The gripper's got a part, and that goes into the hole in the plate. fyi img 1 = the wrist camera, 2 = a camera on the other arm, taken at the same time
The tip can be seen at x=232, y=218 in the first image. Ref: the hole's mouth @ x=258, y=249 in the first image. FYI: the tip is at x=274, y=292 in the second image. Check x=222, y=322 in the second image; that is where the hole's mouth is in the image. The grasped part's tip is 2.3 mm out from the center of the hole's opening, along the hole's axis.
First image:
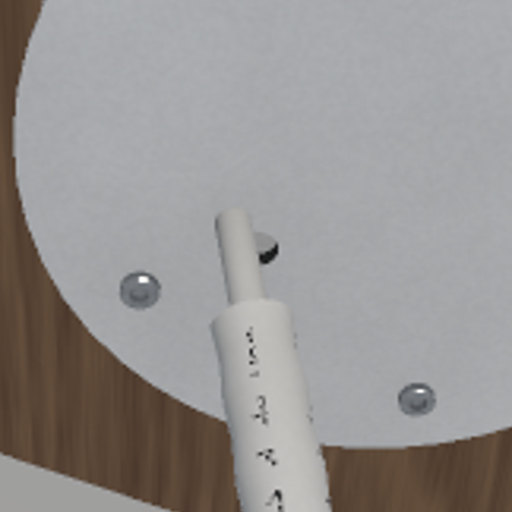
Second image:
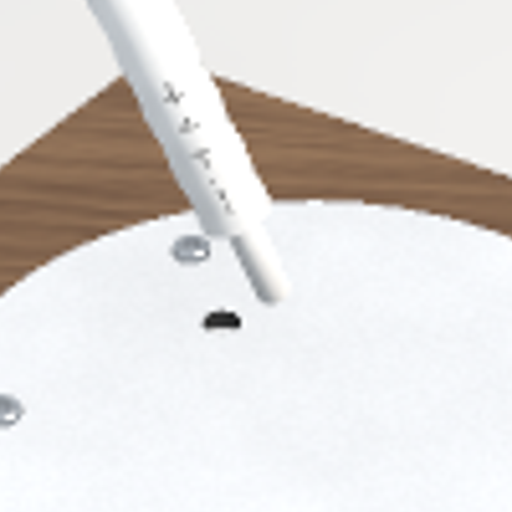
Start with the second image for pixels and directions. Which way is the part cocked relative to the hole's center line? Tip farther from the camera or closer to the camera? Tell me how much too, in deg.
farther, 7°

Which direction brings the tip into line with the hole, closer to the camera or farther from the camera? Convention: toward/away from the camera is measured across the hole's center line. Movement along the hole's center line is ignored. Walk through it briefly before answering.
The second image: tip at x=274, y=292, hole at x=222, y=322
The first image: tip at x=232, y=218, hole at x=258, y=249
Let g be the gap along the axis, d the offset away from the second image's camera, and s the offset to the right in the second image
s ≈ 5.6 mm
In the second image it looks 3.0 mm out along the axis: 0.8 g + 0.6 d - 0.01 s = 3.0
In the first image it looks -2.5 mm across the axis (right is positive): -1.0 d - 0.07 s = -2.5
Solving: g = 2.2 mm, d = 2.1 mm
Final answer: closer

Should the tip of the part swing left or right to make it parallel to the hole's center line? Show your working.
Tip at x=274, y=292
30 mm back along its center line: x=172, y=86
If it were straight, that would be at x=274, y=50
The difference has a component of 102.2 px left
At about 10.09 px/mm, that's 102.2 / 10.09 = 10.1 mm
Its tail end leans asin(10.1 / 30) = 20° that way, so its tip points right
Final answer: left

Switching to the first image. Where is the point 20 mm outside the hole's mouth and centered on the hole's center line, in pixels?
x=263, y=379

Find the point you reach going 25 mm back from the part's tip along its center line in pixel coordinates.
x=275, y=447

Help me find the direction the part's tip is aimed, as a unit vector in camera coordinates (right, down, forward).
[-0.20, -0.75, 0.63]

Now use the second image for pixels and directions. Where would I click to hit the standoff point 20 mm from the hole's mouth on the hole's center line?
x=219, y=165

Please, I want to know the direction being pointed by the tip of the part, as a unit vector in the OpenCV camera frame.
[0.40, 0.68, 0.61]

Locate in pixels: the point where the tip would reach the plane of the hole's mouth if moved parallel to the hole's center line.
x=274, y=310

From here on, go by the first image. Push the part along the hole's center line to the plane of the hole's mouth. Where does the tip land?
x=232, y=206
